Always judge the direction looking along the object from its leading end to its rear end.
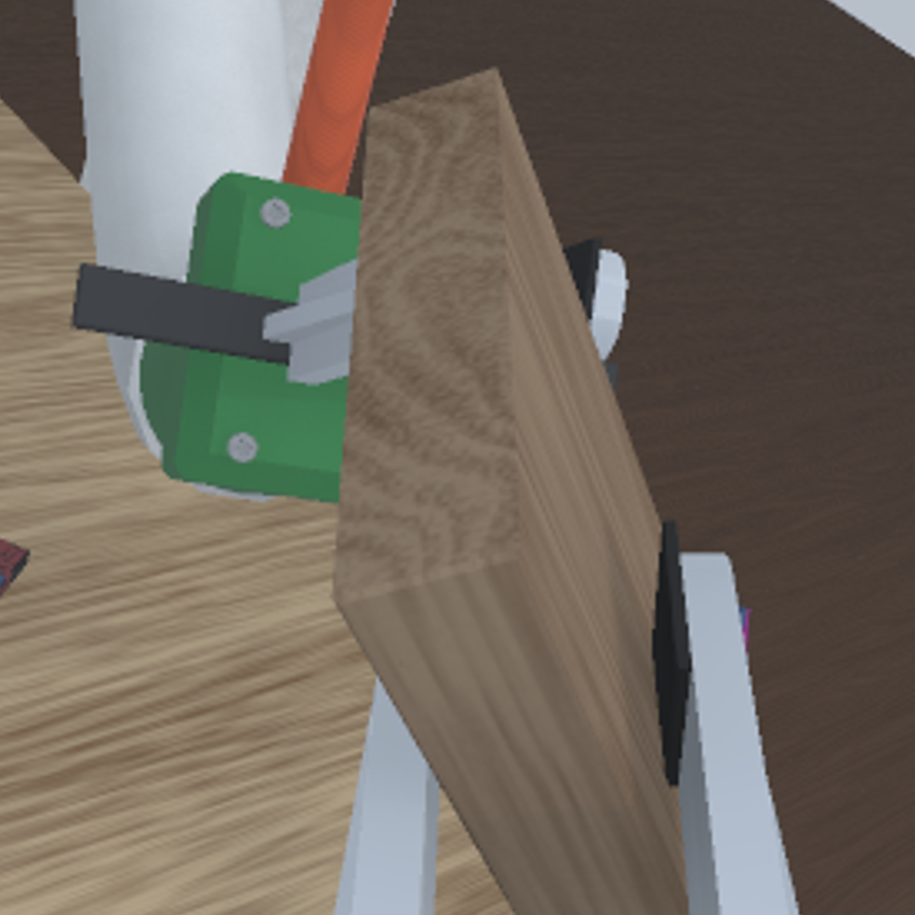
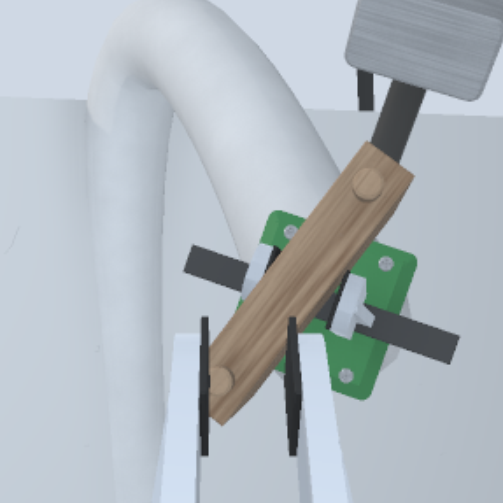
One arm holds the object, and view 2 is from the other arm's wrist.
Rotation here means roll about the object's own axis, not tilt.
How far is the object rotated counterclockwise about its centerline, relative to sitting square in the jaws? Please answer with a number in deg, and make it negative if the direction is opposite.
-18
